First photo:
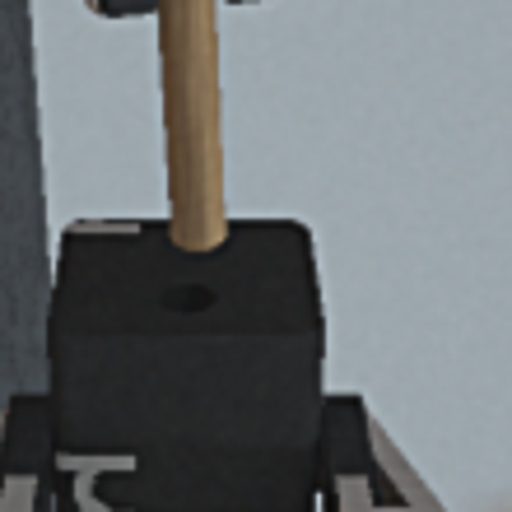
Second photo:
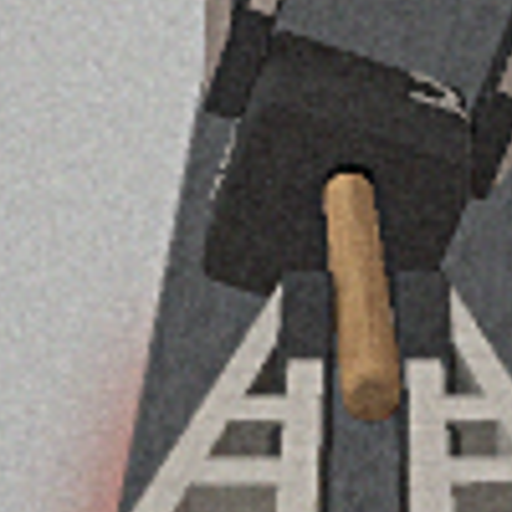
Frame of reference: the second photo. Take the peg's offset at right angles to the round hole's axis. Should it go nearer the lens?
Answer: No
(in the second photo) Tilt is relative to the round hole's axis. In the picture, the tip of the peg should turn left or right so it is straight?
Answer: right
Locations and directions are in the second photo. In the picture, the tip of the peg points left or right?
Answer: left
